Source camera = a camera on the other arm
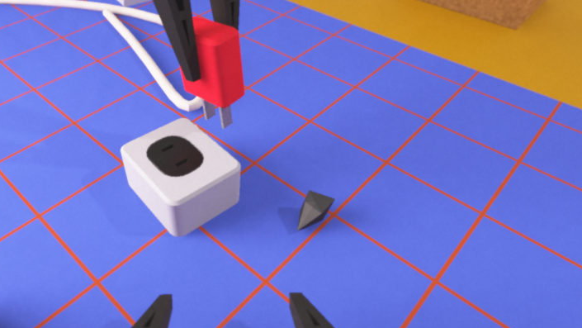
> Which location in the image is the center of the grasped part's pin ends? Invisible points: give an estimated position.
(218, 121)
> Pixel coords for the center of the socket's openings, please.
(174, 155)
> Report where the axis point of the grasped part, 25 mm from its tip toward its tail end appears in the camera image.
(212, 78)
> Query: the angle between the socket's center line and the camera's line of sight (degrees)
47
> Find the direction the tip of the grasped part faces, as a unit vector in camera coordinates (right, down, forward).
[0.14, 0.70, 0.70]
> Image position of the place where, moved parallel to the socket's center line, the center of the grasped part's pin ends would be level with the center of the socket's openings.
(218, 125)
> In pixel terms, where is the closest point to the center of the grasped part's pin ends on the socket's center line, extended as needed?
(174, 151)
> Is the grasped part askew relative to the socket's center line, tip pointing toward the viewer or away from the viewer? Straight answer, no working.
Toward
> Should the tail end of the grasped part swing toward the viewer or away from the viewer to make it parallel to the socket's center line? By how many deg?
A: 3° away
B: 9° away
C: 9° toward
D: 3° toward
D
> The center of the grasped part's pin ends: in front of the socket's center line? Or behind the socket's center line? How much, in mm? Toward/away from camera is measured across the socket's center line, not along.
21 mm behind
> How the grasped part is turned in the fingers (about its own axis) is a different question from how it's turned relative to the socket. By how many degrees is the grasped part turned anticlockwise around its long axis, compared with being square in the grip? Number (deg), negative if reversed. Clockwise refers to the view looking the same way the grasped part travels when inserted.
2
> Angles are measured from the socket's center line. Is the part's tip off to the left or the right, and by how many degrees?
The right, 7°
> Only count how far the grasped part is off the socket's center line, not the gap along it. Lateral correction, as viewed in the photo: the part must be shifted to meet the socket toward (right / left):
Left
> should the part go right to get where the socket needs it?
no
